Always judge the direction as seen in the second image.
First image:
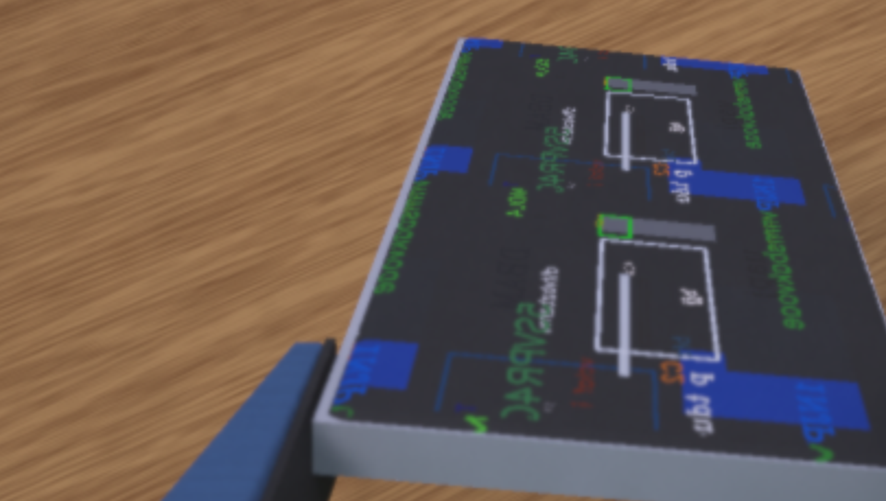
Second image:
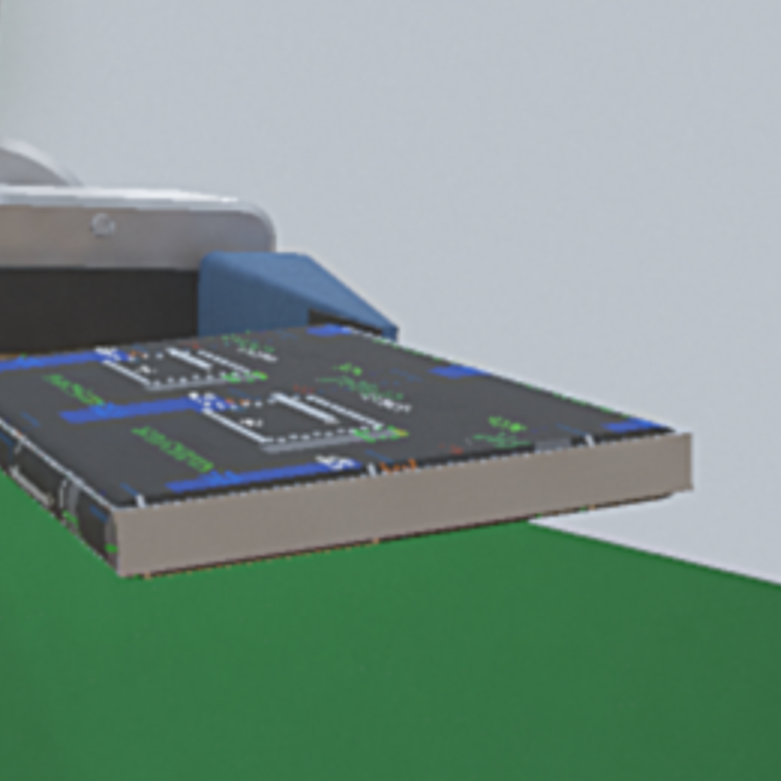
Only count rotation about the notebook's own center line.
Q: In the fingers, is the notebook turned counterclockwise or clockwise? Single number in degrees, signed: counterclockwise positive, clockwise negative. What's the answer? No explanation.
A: 6
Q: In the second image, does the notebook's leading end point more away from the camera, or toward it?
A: Toward
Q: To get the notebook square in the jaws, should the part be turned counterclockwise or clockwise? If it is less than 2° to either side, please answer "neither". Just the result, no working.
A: Clockwise
